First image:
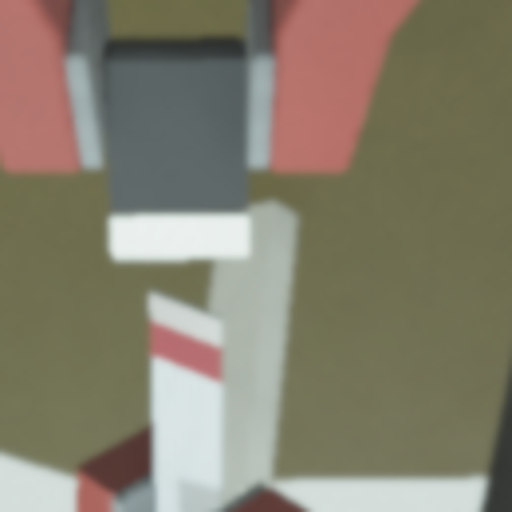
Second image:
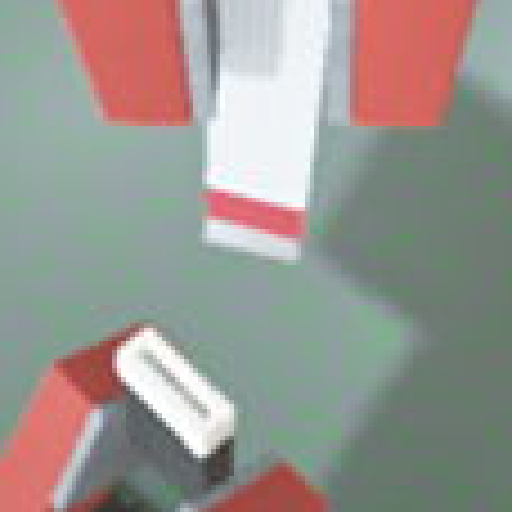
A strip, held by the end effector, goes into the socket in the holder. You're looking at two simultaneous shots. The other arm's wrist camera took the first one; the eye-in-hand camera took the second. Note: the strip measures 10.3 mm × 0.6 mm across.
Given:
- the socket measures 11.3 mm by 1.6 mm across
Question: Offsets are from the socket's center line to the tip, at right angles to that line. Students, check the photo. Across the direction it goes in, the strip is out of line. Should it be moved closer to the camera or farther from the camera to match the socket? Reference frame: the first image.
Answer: Closer
